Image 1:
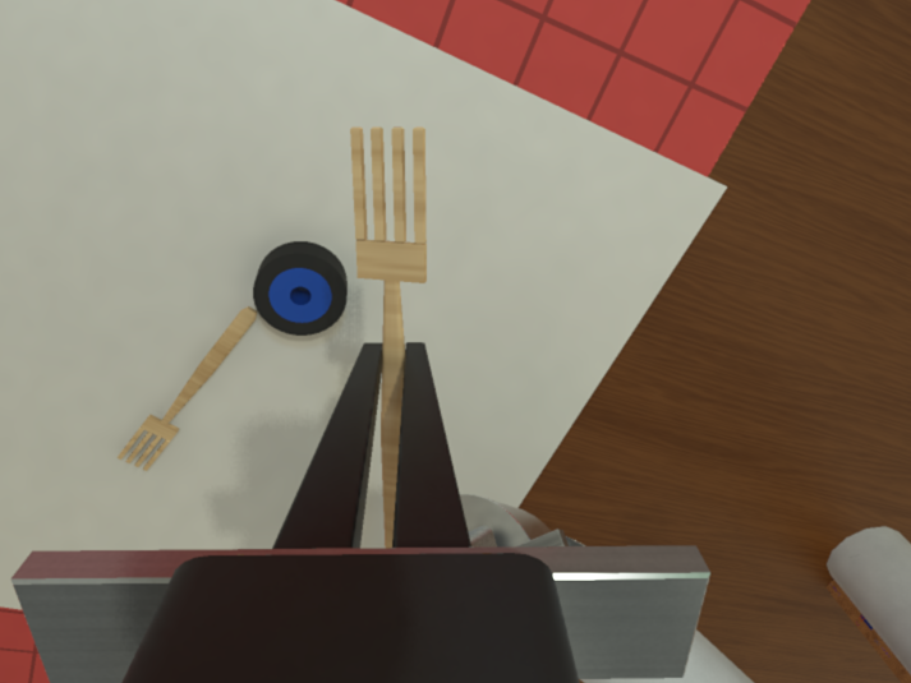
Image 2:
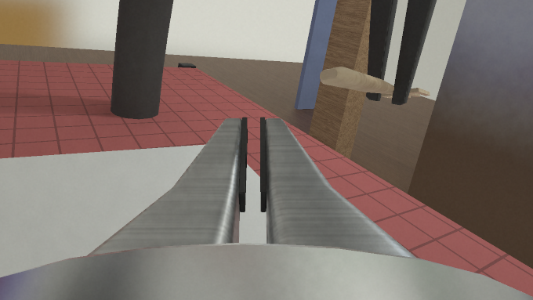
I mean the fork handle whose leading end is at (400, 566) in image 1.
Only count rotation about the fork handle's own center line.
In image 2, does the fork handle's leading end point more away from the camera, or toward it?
toward
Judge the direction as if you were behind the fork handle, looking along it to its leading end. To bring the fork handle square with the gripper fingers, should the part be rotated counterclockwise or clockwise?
counterclockwise
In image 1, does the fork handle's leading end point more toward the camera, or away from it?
away
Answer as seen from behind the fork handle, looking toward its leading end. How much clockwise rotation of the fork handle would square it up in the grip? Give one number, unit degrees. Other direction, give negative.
-18
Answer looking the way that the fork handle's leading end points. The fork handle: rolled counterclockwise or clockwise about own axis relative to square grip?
clockwise
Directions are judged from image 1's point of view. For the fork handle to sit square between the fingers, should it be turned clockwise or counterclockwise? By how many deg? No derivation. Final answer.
counterclockwise, 18°
